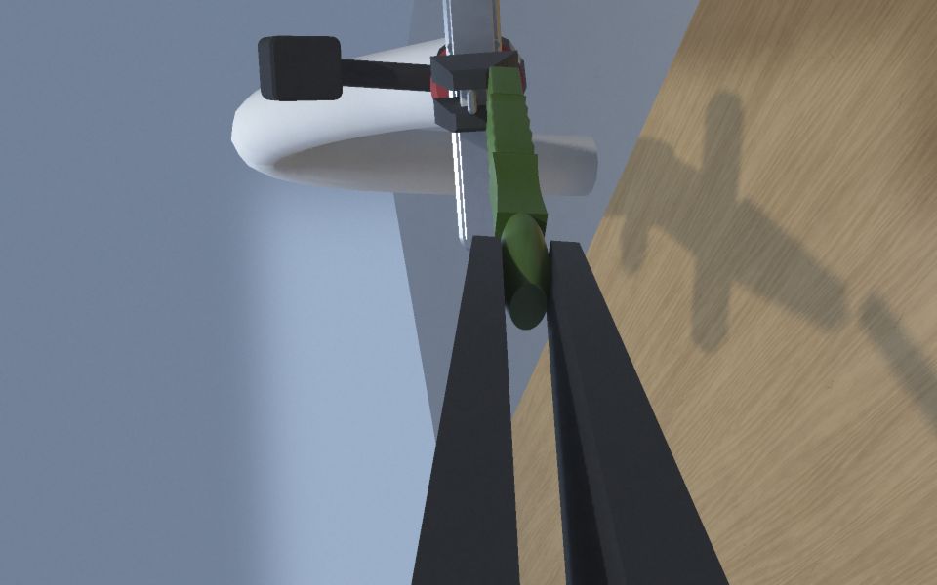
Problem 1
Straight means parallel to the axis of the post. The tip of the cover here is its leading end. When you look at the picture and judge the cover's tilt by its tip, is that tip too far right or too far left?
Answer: The tip is too far left.

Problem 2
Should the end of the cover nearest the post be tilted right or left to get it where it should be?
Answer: right

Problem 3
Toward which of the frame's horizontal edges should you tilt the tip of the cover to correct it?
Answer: Toward the bottom edge

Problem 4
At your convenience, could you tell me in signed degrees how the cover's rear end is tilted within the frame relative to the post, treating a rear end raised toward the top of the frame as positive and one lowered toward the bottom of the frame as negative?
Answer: -21.7°

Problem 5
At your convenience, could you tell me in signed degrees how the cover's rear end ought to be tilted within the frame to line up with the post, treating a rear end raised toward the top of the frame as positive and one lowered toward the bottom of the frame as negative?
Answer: +21.7°

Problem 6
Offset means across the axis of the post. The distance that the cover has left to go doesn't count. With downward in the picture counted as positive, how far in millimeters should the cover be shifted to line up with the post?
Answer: +4.3 mm

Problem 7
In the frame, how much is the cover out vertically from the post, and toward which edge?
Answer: 4.3 mm, toward the top edge

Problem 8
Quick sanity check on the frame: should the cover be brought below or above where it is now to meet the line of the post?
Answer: Below

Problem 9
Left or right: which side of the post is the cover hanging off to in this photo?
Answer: right

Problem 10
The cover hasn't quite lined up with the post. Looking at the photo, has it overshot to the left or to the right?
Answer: It has overshot to the right.

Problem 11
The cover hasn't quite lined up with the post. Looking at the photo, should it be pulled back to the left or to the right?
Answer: It should be pulled back to the left.

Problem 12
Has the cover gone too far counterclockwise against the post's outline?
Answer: No

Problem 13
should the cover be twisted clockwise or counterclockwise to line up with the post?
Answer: counterclockwise
